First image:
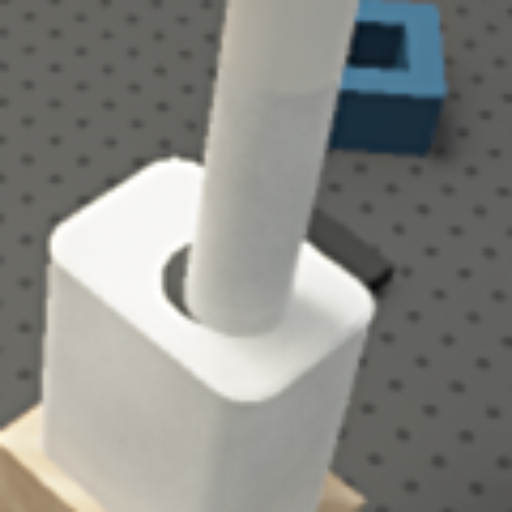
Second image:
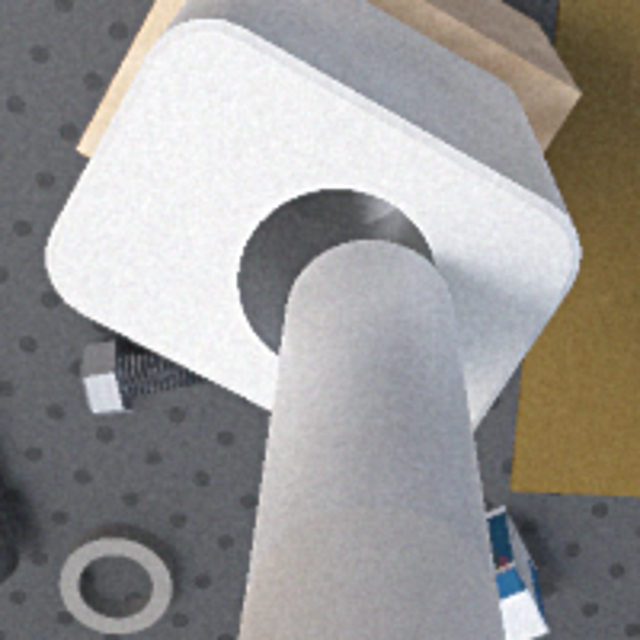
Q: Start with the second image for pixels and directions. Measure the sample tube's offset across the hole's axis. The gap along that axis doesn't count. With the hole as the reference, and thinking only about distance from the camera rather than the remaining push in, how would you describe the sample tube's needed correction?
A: Closer to the camera

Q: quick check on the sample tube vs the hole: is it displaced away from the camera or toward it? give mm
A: away from the camera, 3 mm

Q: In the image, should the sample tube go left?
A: Yes

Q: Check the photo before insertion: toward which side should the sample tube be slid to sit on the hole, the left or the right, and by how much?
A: The left, 3 mm

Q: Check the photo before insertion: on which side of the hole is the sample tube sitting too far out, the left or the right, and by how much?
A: The right, 3 mm
